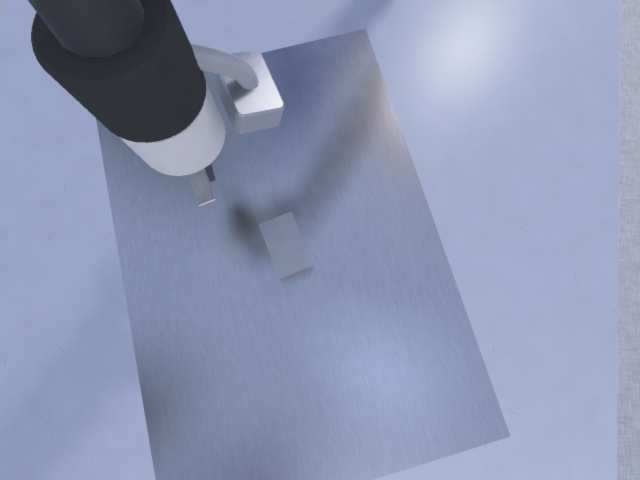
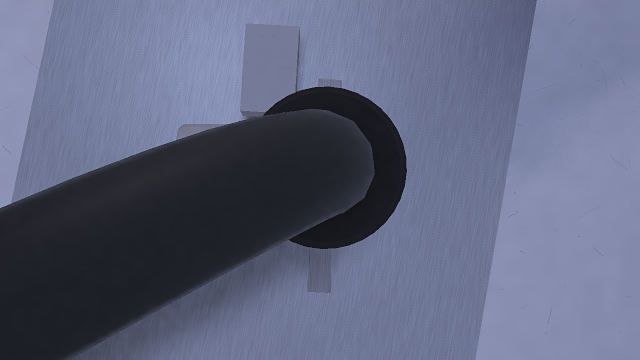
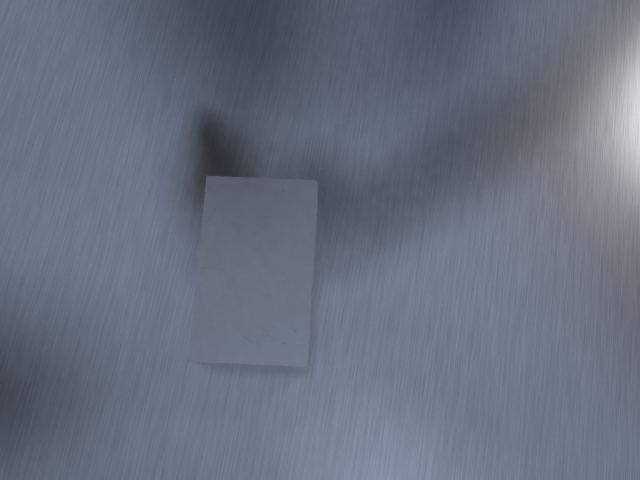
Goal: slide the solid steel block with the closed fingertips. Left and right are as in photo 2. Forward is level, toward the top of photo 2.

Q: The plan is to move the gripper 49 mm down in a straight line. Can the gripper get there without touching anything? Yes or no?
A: Yes
